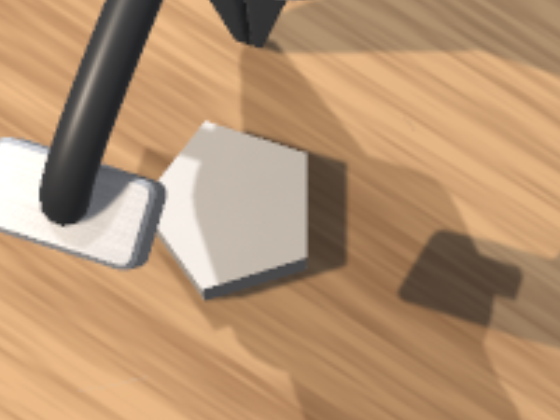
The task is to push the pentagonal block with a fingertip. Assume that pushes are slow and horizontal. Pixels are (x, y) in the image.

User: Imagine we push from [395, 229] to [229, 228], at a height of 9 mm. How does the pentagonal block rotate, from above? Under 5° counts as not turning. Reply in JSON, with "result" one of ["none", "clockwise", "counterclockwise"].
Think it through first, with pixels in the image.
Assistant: In the image, it goes mostly left.
The center of mass is at [232, 211].
The push's line passes below the center of mass.
Pushing left, below the center of mass, turns it clockwise.
Answer: {"result": "clockwise"}
